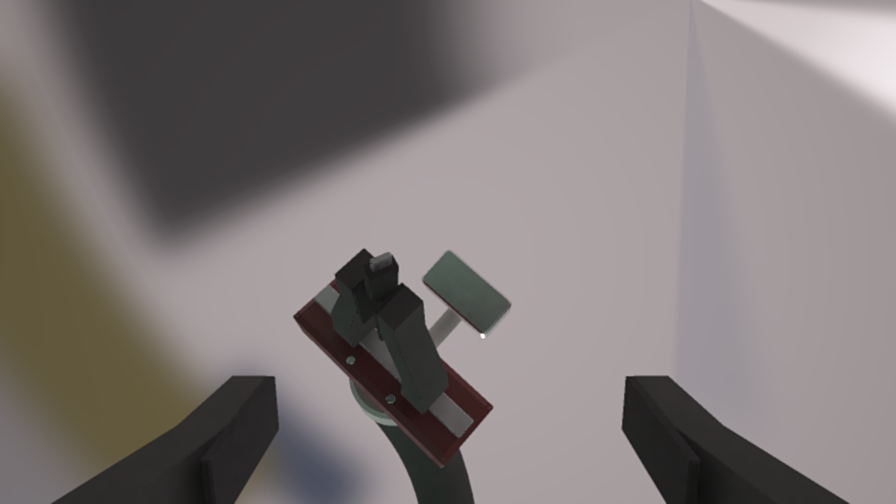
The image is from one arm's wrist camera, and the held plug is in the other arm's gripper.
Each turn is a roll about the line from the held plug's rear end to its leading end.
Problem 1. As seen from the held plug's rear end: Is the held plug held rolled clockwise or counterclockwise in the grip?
Counterclockwise

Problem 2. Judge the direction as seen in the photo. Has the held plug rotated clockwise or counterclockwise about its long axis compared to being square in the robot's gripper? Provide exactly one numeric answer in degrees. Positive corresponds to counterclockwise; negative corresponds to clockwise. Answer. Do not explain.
-19

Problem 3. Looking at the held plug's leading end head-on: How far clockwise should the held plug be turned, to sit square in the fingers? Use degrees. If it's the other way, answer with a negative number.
-19
